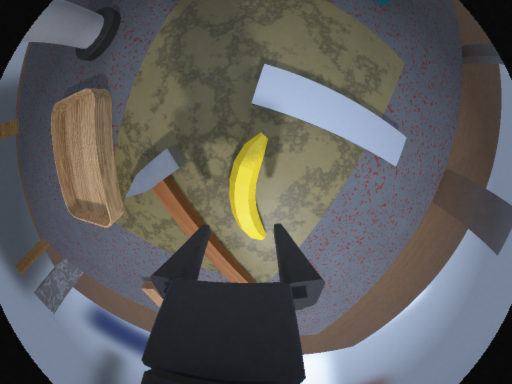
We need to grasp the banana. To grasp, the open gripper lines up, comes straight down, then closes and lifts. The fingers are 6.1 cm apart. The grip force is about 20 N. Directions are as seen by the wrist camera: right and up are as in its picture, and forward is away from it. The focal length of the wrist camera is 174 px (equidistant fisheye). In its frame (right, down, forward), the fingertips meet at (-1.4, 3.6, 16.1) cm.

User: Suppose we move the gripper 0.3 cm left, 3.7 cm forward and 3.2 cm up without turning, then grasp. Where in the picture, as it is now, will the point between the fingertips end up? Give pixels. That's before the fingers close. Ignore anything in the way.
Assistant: (241, 195)

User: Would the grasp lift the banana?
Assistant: Yes.
